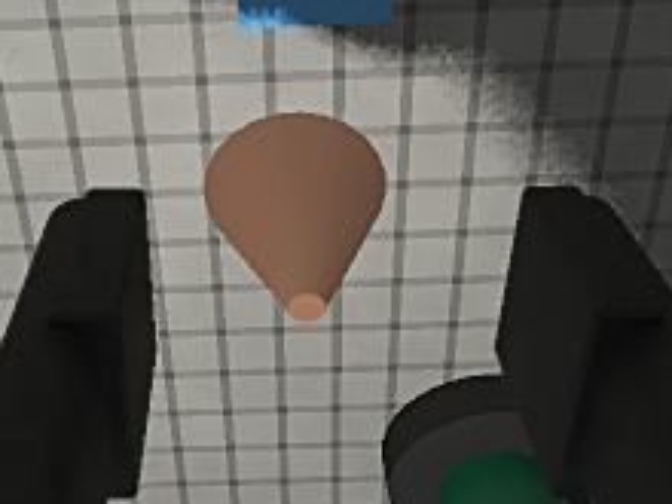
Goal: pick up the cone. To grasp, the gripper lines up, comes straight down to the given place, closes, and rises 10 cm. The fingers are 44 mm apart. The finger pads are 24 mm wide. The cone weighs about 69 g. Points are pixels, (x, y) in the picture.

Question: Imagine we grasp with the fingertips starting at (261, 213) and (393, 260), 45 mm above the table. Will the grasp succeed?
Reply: No
